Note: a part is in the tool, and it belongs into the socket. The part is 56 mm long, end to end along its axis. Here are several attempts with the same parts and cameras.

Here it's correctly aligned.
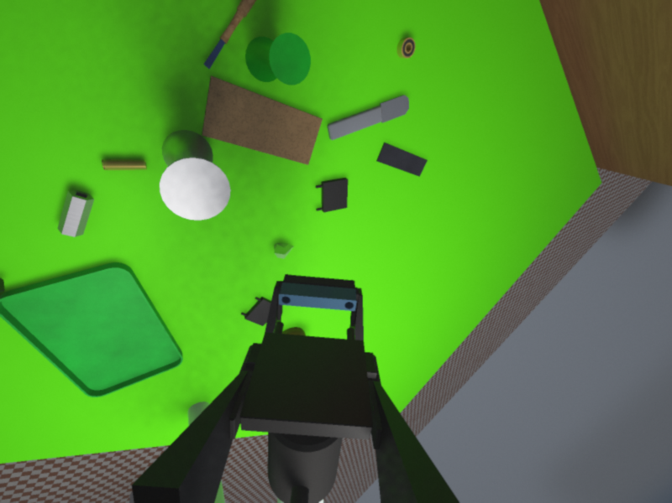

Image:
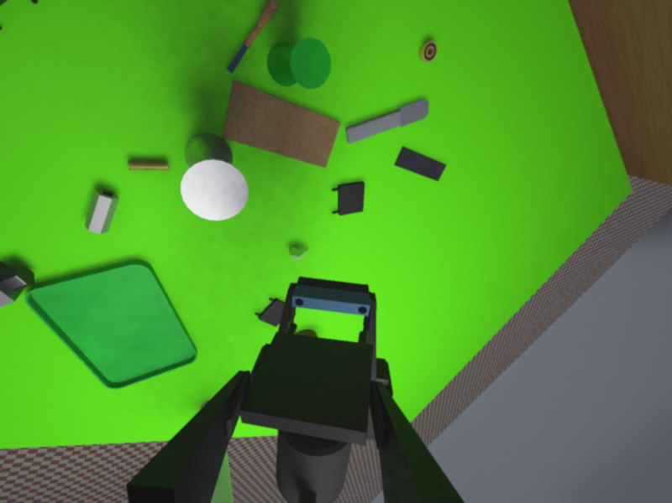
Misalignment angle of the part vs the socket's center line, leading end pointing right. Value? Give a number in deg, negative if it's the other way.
+6
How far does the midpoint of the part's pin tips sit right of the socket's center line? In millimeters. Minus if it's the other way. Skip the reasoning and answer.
0.0
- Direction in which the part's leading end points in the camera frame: [0.18, -0.46, 0.87]
